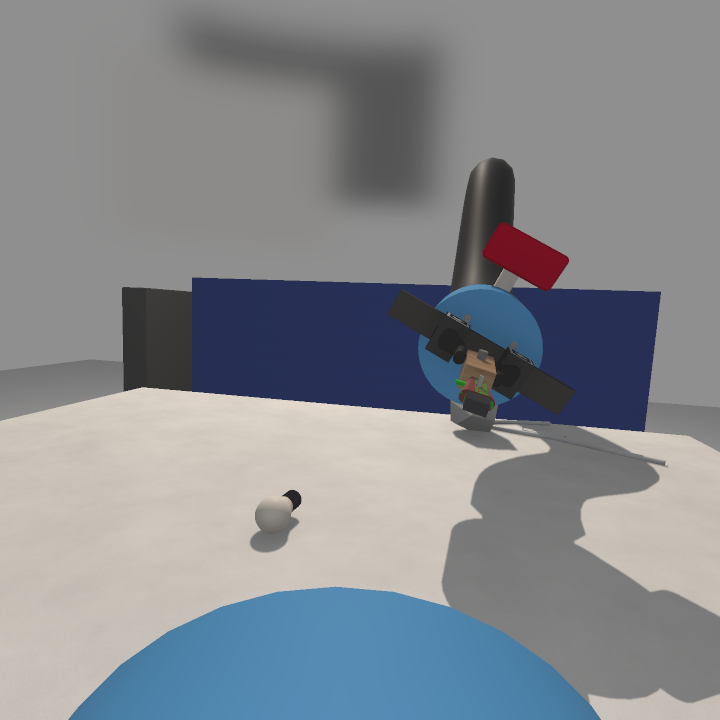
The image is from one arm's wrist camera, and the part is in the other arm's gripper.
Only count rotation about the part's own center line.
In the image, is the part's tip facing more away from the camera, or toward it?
toward
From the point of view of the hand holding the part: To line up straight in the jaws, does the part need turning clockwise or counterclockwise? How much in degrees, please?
counterclockwise, 13°
